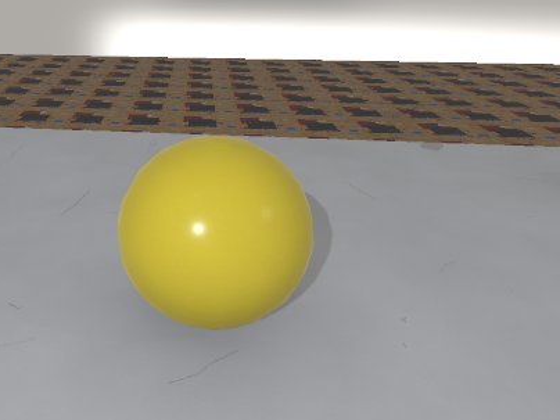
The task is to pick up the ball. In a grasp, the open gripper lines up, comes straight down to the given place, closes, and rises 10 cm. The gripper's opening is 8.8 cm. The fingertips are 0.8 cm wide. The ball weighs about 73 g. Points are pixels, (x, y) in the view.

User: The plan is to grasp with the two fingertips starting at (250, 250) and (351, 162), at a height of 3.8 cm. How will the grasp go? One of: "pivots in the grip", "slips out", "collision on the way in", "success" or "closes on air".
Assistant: collision on the way in
